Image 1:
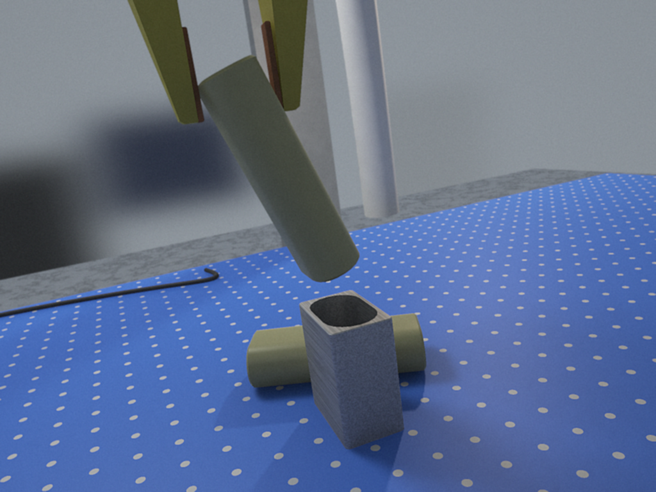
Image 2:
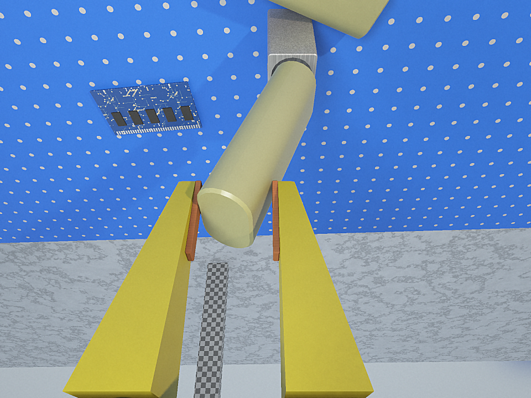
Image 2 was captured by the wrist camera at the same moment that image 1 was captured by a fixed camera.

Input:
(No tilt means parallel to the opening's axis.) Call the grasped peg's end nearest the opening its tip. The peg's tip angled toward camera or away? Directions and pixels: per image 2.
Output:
away

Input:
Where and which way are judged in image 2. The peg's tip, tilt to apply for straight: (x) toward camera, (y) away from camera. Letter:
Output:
x

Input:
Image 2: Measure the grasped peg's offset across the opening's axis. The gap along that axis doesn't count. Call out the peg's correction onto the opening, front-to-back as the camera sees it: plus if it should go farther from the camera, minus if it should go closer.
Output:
+9.6 mm

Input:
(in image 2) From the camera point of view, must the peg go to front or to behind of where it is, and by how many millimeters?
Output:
To behind, 9.6 mm

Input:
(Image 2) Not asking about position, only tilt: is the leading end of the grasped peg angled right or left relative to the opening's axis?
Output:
right

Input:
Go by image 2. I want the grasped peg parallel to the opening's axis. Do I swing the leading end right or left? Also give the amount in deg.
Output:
left, 20°

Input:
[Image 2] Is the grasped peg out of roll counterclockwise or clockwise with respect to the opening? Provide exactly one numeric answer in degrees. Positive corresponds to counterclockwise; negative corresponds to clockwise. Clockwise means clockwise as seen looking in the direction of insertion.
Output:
0

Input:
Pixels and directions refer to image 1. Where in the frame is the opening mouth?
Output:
(342, 309)

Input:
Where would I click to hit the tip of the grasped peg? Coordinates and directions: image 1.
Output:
(330, 264)

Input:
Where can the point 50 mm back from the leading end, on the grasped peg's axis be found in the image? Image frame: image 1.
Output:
(273, 162)

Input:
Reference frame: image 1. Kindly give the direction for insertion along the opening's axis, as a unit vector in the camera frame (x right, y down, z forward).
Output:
[0.13, 0.96, 0.24]

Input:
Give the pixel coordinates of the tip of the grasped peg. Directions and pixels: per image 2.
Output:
(294, 93)

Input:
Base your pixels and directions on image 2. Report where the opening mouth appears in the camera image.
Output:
(290, 87)

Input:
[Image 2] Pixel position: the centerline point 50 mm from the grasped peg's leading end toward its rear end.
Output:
(260, 156)

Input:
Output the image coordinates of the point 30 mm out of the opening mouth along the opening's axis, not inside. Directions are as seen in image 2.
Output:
(293, 122)

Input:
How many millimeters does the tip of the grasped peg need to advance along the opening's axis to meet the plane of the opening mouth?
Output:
18.0 mm

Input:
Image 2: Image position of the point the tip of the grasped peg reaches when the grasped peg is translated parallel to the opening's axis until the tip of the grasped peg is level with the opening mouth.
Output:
(292, 73)

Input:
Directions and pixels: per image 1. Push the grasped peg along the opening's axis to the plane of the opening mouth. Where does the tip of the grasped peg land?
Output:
(335, 302)
